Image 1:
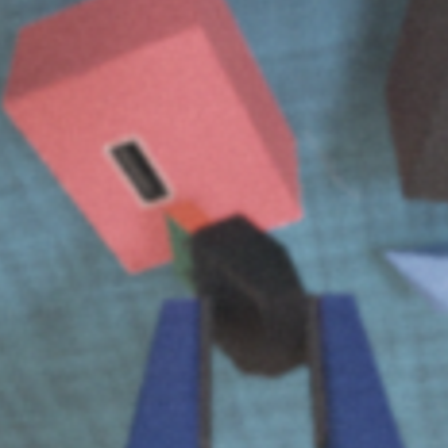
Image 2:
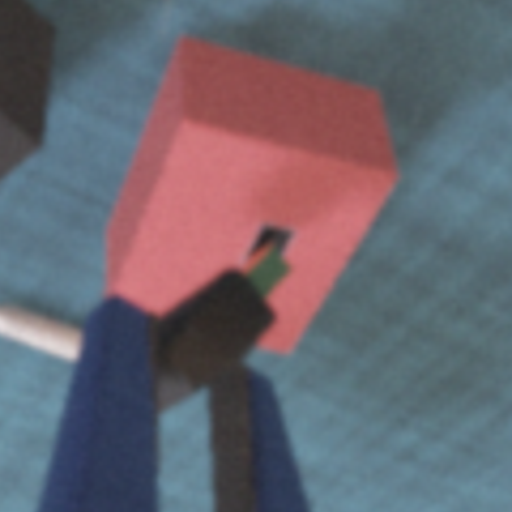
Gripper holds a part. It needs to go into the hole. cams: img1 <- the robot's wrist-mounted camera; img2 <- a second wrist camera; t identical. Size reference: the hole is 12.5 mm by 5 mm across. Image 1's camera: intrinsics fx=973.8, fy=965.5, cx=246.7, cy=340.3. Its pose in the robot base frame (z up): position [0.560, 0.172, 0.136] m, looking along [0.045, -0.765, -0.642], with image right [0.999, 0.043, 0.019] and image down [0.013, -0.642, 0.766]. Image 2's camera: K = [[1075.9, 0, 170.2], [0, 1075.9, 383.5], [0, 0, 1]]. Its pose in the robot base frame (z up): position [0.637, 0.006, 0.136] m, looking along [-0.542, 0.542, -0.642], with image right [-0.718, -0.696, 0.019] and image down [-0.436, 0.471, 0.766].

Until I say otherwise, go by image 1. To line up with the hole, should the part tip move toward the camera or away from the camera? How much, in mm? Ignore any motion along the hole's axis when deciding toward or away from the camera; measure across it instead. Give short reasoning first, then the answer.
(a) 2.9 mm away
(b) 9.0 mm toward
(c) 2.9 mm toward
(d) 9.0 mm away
Image 1: tip at (181, 237), hole at (140, 172)
Image 2: tip at (255, 275), hole at (263, 257)
Let g be the gap along the axis, d the offset away from image 1's camera, and s the offset to the right in image 1
s ≈ 6.7 mm
In image 1 it looks 9.0 mm out along the axis: 0.65 g + 0.76 d - 0.03 s = 9.0
In image 2 it looks 2.2 mm out along the axis: 0.69 g - 0.4 d - 0.6 s = 2.2
Solving: g = 10.7 mm, d = 2.9 mm
So: c
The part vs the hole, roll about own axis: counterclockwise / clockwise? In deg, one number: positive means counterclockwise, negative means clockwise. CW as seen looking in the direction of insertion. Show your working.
Across its tip, its midline runs from (168, 242) to (194, 232)
Matched to the hole, that would run from (170, 247) to (193, 228)
So it's rolled about 22° clockwise
So: -22
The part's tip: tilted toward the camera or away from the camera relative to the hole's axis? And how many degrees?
17° away
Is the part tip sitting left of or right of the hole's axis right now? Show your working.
Tip at (181, 237), hole at (140, 172)
Gap along the axis ≈ 10.7 mm
Pushed straight in, it lands at (183, 190)
Its miss has a component of 43.9 px right
Scale that way ≈ 6.52 px/mm
Offset = 43.9 / 6.52 = 6.7 mm
So: Right
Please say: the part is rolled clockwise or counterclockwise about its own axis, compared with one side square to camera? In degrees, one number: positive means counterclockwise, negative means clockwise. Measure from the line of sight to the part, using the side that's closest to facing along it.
-32
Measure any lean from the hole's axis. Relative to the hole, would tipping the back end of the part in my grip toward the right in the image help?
No
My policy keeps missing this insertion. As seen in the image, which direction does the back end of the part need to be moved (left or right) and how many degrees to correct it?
Left, 28 degrees
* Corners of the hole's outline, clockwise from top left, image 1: (105, 148), (135, 137), (173, 195), (145, 205)
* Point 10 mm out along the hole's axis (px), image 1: (136, 217)
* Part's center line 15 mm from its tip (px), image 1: (232, 284)
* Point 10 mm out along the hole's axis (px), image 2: (268, 306)
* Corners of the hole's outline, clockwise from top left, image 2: (263, 223), (295, 231), (263, 290), (232, 283)
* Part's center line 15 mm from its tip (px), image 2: (202, 331)
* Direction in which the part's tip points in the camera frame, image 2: [0.49, -0.54, 0.68]
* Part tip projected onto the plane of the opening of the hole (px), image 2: (249, 222)
